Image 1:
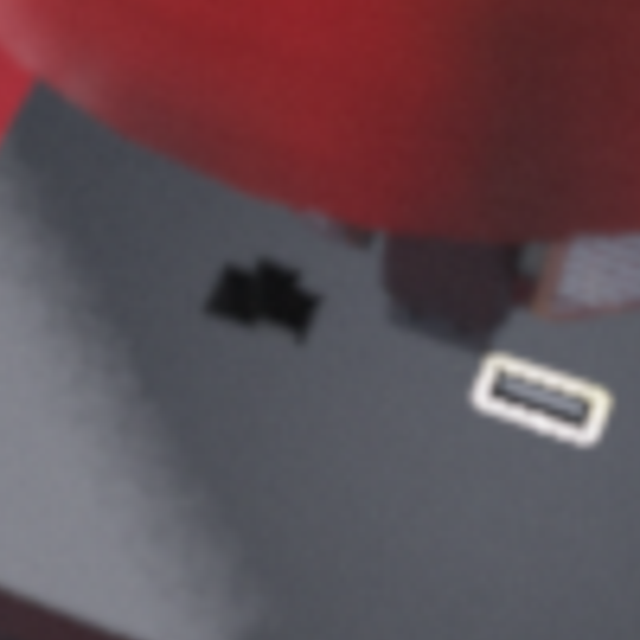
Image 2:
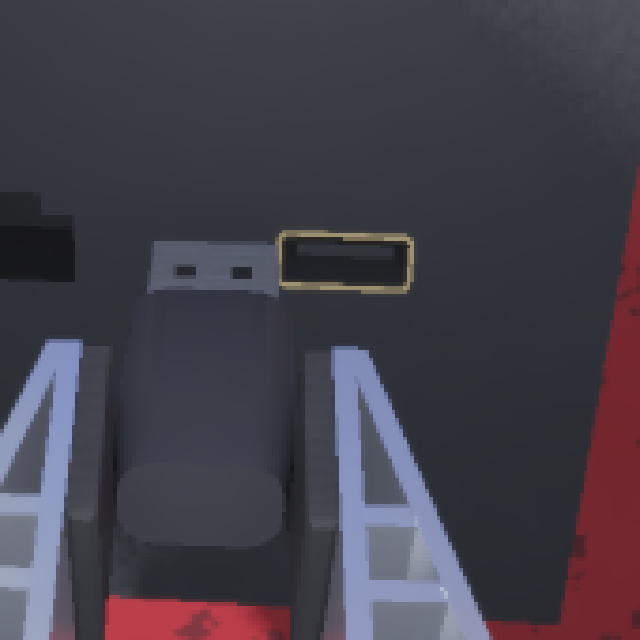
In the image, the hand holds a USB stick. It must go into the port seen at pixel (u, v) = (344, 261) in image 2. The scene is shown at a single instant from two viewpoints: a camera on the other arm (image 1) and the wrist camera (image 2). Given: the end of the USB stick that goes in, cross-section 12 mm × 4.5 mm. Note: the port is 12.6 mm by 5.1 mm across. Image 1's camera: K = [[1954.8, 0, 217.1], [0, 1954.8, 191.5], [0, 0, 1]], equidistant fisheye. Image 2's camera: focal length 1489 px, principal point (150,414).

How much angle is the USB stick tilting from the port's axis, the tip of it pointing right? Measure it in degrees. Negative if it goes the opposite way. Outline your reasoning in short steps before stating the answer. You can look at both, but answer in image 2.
Tip at (215,260)
30 mm back along its center line: (203,455)
If it were straight, that would be at (193,406)
The difference has a component of 10.9 px right
At about 12.47 px/mm, that's 10.9 / 12.47 = 0.9 mm
Its tail end leans asin(0.9 / 30) = 2° that way, so its tip points left
So: -2
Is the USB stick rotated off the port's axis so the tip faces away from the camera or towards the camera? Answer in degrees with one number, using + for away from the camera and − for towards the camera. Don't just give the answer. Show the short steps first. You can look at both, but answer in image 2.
If it were straight, the USB stick would be seen about 23° from end-on
It's seen about 32° from end-on
Its tail end leans 32 - 23 = 9° away from the camera, so its tip points towards the camera
So: -9
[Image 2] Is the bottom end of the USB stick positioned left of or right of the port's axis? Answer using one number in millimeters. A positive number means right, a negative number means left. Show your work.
Tip at (215,260), port at (344,261)
Gap along the axis ≈ 5.7 mm
Pushed straight in, it lands at (218,238)
Its miss has a component of 127.1 px left
Scale that way ≈ 10.01 px/mm
Offset = 127.1 / 10.01 = 12.7 mm
So: -12.7
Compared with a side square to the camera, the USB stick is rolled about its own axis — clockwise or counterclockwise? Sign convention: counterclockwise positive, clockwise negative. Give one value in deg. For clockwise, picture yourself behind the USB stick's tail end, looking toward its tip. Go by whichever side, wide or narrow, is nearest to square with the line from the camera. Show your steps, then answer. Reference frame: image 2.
Across its tip, its midline runs from (153,258) to (277,262)
Square to the camera, that would run from (153,257) to (277,264)
So it's rolled about 2° counterclockwise
So: 2
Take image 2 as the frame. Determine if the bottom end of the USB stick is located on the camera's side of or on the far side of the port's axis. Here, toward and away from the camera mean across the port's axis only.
Camera's side
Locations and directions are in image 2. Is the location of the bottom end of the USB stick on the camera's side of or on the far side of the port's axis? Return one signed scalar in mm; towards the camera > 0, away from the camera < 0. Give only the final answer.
1.9
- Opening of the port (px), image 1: (541,399)
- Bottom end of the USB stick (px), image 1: (444,324)
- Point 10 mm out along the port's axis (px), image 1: (553,355)
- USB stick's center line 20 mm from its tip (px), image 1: (456,251)
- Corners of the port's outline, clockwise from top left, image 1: (495,363), (600,398), (587,436), (481,400)
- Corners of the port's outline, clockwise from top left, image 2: (282,235), (410,240), (405,287), (280,282)
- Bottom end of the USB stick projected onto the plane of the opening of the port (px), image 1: (439,349)
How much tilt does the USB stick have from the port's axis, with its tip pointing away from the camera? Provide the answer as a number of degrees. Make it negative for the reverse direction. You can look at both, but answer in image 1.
9
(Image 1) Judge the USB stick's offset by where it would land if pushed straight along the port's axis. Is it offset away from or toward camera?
Away
